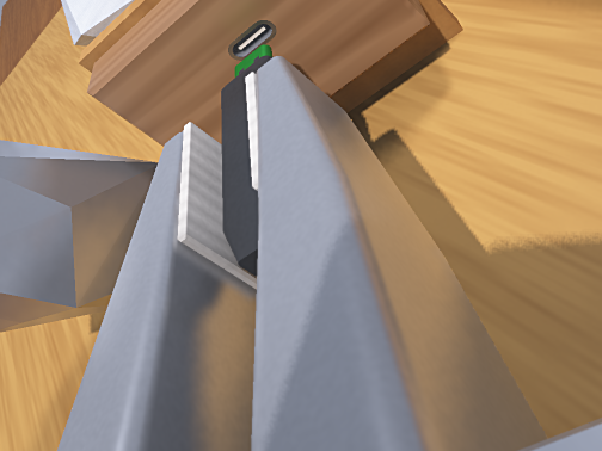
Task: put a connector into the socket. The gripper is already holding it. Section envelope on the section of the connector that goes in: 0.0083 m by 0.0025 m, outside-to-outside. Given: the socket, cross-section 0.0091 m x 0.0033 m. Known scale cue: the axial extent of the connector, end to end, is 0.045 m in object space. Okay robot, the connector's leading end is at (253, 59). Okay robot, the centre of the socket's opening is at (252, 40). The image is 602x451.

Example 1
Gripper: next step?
It's lined up and straight, so slide it straight in.
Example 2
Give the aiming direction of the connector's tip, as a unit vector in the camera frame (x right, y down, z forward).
[-0.02, -0.60, 0.80]
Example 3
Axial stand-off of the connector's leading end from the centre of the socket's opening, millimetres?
6.2 mm
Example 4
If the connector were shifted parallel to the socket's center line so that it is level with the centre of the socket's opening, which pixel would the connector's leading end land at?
(251, 40)
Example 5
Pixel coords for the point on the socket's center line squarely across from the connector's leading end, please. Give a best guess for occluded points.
(253, 58)
